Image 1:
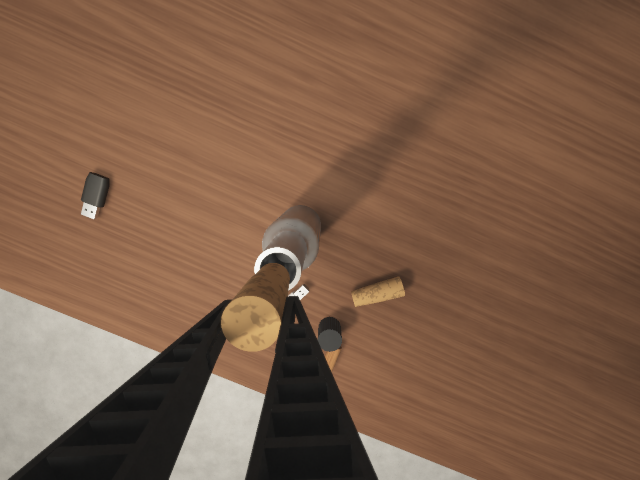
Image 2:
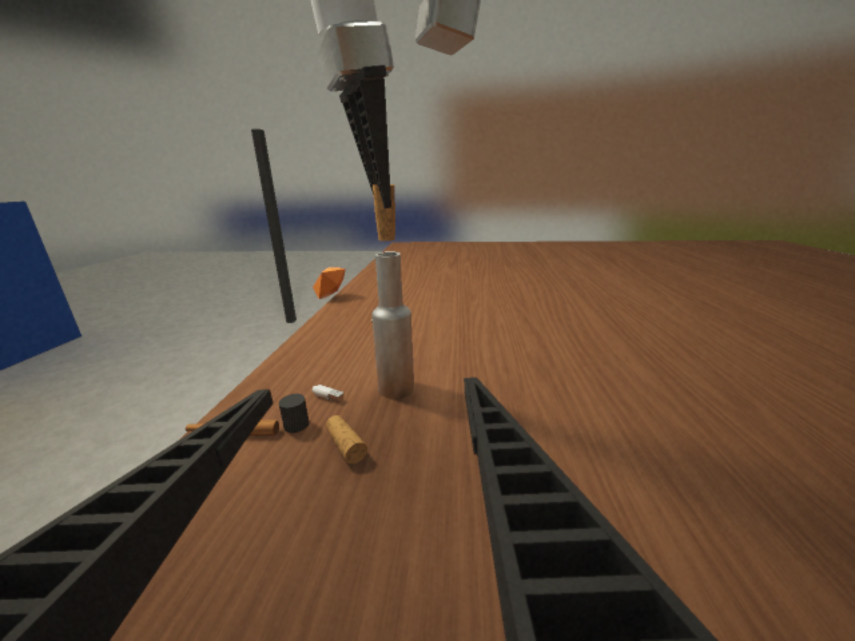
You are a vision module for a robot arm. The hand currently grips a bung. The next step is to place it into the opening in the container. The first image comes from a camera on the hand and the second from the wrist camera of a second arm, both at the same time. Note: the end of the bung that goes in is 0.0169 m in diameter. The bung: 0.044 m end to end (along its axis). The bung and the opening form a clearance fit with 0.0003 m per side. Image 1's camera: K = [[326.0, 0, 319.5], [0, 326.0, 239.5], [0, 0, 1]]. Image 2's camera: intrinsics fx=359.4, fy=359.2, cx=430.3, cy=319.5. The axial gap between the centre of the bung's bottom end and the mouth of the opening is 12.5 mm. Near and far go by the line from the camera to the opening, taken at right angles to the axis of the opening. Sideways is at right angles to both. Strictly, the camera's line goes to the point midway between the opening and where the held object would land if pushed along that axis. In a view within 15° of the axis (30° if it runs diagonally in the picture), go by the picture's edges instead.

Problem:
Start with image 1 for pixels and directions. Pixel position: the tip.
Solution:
(273, 278)

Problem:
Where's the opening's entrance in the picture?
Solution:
(277, 270)

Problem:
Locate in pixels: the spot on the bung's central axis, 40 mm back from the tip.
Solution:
(254, 318)

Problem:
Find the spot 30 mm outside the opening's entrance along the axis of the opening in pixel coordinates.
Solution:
(266, 293)

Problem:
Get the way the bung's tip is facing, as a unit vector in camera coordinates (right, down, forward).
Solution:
[0.01, -0.19, 0.98]

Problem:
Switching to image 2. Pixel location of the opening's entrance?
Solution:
(387, 254)

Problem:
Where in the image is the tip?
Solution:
(386, 239)

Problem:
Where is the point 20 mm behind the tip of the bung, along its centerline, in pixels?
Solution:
(385, 215)

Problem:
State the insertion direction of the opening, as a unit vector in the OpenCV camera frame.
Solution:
[0.02, 0.93, 0.37]

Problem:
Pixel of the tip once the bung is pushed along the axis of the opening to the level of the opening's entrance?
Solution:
(387, 254)

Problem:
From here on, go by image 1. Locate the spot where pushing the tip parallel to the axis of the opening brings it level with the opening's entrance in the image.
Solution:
(277, 270)

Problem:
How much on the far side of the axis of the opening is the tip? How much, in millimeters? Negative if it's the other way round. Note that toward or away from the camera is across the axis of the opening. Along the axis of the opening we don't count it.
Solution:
-0.1

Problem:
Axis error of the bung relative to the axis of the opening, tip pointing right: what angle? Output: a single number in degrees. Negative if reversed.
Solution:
0
